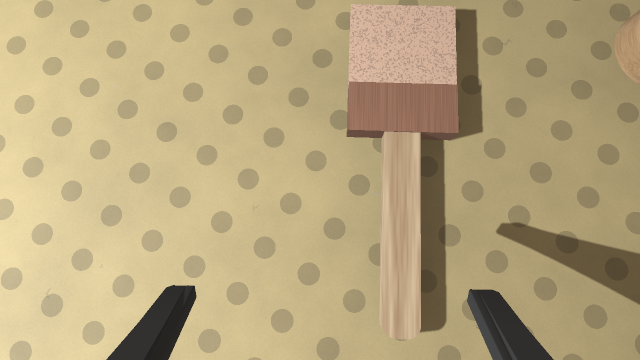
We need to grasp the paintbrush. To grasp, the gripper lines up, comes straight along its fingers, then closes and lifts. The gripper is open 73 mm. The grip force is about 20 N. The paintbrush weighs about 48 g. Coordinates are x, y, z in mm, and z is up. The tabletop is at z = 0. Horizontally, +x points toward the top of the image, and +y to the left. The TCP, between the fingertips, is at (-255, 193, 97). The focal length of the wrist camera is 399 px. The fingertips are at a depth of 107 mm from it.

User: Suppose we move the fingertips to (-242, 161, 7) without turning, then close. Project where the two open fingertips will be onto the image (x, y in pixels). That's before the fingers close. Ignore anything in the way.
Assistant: (321, 247) and (470, 248)

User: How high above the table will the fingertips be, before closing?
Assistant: 7 mm

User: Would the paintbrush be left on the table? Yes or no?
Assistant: No

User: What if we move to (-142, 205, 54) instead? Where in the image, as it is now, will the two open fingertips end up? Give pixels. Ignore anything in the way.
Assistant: (215, 8) and (386, 7)

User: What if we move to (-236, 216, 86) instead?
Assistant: (138, 222) and (376, 224)
